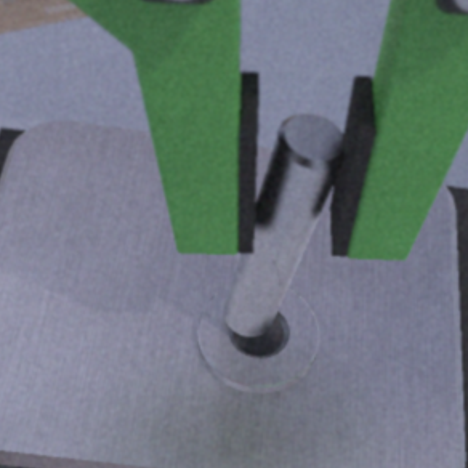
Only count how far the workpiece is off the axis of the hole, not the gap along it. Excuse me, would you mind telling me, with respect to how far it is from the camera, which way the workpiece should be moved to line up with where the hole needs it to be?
Nearer the camera
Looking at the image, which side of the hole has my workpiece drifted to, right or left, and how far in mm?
Left, 2.5 mm
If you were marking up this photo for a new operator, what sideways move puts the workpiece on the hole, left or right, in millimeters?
Right, 2.5 mm
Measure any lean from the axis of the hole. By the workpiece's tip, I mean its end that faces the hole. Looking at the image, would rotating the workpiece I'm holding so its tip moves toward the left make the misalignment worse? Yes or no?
Yes
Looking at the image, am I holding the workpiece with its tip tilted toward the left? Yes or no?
Yes
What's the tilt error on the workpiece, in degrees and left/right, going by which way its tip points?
7° left
